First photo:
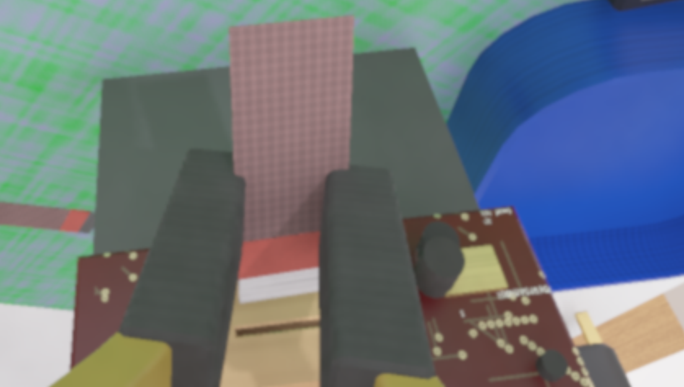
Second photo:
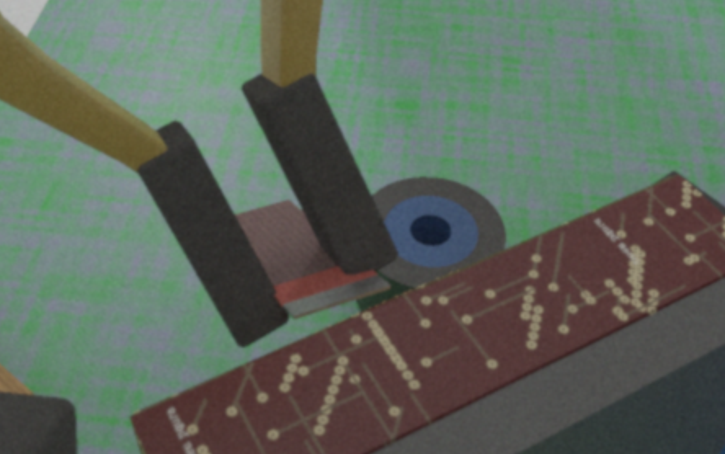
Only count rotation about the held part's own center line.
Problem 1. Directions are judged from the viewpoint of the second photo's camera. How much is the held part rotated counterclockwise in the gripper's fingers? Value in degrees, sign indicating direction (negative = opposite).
-17

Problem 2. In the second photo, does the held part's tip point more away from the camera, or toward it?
toward
